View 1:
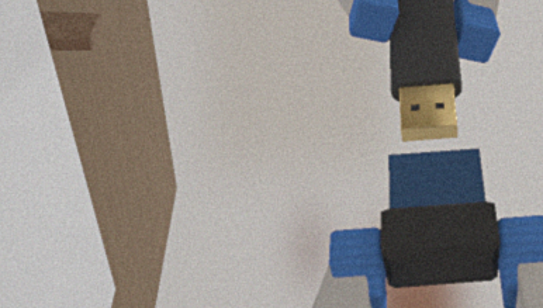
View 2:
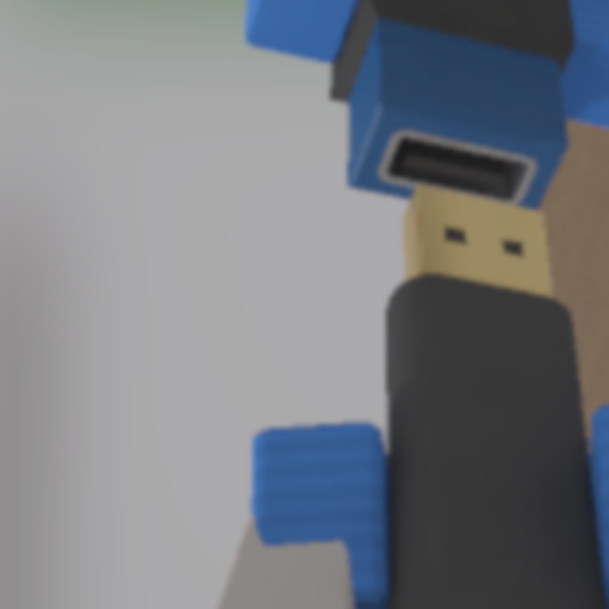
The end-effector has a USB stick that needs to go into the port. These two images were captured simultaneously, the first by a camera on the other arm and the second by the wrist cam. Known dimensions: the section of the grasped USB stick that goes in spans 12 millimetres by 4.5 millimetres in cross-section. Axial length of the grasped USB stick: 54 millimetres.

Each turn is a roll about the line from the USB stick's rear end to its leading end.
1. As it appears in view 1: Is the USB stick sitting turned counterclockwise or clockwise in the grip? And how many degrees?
counterclockwise, 21.9 degrees
